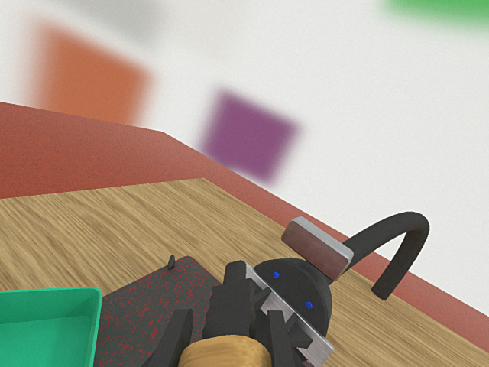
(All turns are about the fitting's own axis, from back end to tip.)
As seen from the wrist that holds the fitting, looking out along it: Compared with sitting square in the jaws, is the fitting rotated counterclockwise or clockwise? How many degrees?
Counterclockwise, 19°
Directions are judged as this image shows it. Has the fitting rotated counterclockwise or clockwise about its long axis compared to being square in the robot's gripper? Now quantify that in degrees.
Counterclockwise, 19°
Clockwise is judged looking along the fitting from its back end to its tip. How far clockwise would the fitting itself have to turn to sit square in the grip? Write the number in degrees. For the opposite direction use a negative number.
19
